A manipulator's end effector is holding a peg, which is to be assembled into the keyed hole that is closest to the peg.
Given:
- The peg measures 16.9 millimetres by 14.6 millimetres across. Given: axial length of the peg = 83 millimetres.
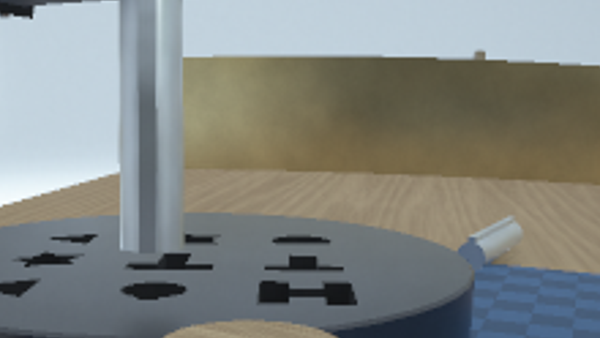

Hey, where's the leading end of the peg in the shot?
(152, 248)
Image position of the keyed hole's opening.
(153, 289)
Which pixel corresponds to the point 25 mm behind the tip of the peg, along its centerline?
(151, 138)
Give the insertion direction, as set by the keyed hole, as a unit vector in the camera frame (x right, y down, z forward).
[0.02, 0.97, 0.23]
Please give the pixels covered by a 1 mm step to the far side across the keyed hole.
1.0
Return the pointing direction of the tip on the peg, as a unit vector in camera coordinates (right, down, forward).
[0.01, 0.99, 0.16]
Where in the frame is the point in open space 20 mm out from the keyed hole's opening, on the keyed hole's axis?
(152, 204)
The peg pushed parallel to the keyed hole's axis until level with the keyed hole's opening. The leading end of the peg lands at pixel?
(152, 292)
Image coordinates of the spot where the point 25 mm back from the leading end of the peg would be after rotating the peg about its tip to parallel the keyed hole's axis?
(149, 139)
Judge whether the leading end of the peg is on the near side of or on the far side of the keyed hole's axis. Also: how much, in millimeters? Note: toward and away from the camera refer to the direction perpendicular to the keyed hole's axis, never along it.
Hard to tell from this view: probably between 6.0 mm to the near side and 6.0 mm to the far side. A closer look or another angle would help.
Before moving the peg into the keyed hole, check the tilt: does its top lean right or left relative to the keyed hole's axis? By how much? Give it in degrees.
1 degree right
